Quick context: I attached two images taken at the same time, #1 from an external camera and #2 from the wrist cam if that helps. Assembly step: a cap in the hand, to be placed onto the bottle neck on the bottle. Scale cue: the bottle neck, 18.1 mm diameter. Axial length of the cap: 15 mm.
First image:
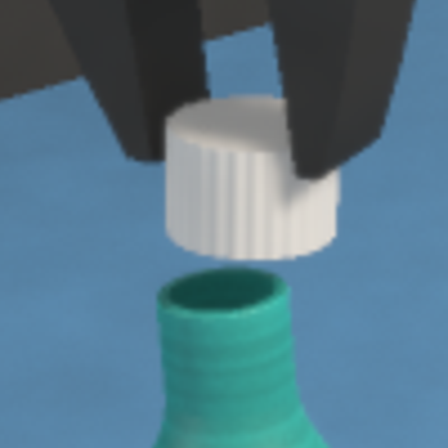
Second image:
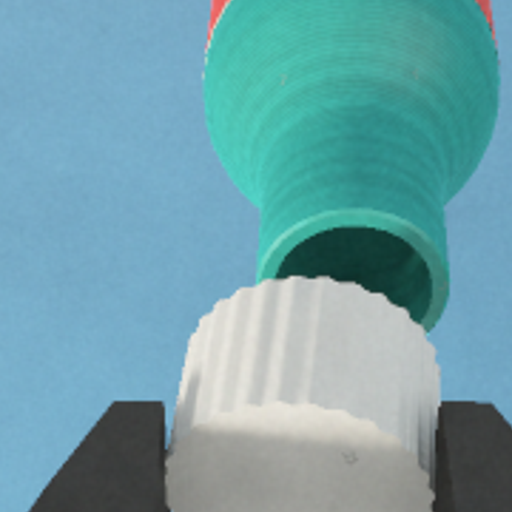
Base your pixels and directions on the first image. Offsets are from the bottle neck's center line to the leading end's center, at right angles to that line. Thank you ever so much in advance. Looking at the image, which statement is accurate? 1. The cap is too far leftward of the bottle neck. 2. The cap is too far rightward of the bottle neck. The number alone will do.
2
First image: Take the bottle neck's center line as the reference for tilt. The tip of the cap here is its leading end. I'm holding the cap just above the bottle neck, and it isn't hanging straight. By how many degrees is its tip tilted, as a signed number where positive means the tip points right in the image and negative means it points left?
-5°
